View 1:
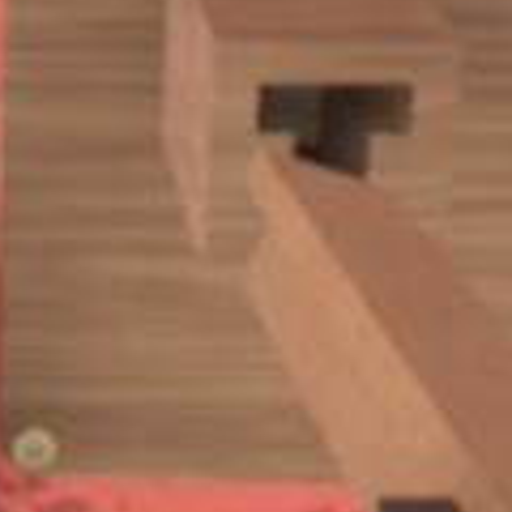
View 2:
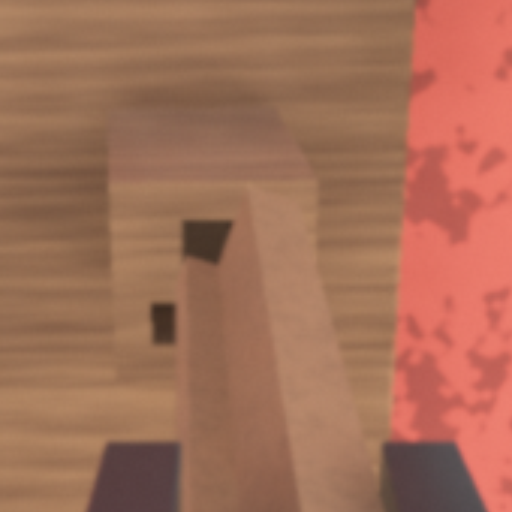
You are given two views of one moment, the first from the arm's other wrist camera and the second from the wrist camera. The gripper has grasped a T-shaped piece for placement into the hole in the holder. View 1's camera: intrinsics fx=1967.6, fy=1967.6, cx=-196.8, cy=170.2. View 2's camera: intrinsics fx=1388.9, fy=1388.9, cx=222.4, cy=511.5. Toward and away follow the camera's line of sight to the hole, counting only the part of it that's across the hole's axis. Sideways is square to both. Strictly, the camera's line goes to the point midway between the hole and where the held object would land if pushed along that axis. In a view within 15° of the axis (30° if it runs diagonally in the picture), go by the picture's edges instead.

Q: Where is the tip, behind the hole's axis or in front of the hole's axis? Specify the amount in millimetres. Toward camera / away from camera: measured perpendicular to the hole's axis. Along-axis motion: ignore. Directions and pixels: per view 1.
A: 3.3 mm behind

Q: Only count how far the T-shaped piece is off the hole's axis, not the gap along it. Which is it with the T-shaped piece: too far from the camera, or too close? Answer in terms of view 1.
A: Too far from the camera, 3.3 mm.
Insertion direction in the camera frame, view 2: [-0.08, -0.45, 0.89]
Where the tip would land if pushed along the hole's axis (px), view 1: x=287, y=209
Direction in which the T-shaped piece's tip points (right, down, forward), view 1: [0.02, -0.31, 0.95]

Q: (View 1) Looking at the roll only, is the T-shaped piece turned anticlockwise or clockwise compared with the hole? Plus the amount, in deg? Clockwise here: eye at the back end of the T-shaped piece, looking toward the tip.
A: 19° clockwise
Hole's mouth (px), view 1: x=330, y=156
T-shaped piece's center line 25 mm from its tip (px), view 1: x=357, y=322
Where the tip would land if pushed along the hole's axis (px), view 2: x=247, y=234
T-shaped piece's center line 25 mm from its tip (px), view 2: x=263, y=323
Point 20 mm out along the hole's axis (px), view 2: x=227, y=337

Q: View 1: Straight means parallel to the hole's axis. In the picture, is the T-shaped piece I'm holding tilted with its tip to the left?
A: Yes
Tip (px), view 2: x=252, y=249
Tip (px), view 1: x=297, y=230
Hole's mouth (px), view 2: x=214, y=282

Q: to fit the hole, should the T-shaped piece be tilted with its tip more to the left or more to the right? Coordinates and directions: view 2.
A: left

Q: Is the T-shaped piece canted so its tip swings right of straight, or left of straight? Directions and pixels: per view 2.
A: Right
